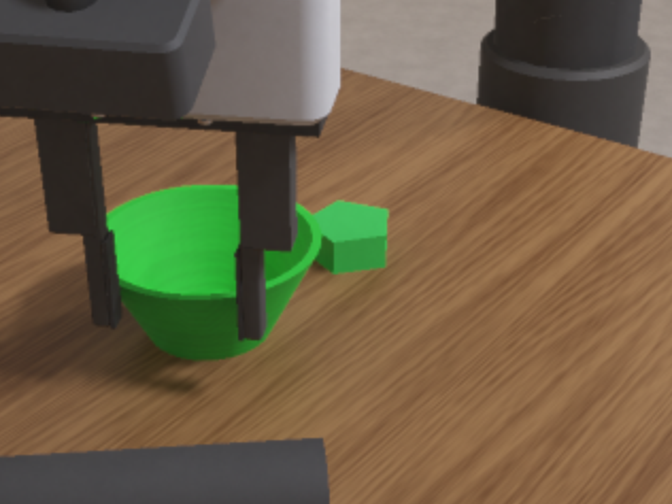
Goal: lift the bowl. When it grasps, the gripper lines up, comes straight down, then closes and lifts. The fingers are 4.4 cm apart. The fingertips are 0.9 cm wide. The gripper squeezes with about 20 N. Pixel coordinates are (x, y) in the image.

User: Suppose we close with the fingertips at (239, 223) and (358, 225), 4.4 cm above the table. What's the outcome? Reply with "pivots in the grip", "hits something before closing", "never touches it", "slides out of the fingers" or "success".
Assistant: never touches it
